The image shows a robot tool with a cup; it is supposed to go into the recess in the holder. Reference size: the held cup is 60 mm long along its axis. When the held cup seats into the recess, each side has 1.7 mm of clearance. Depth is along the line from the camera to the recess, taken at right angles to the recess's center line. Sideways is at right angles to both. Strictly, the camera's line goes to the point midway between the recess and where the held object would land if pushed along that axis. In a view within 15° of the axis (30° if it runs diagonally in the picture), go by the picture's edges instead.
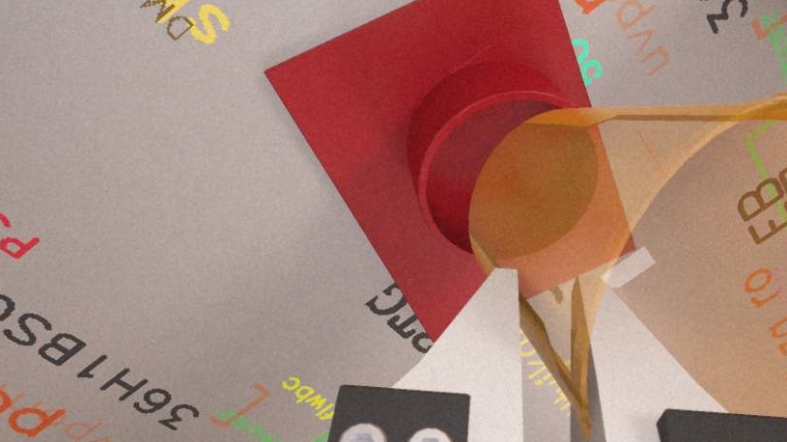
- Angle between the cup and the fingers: 40.4°
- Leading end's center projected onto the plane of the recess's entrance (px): [524, 156]
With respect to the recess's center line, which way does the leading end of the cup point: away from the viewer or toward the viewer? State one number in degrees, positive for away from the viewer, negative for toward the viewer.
1.3
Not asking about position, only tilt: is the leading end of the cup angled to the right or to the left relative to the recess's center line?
Left
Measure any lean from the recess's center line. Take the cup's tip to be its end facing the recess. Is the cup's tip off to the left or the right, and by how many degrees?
The left, 17.7°
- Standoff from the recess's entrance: 30 mm
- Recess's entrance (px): [514, 184]
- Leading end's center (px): [558, 207]
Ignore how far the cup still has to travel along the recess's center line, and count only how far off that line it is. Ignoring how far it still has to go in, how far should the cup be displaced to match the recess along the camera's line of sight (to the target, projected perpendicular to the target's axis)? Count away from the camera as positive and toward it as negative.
+6 mm
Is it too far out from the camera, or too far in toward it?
Too far in toward the camera, 6 mm.
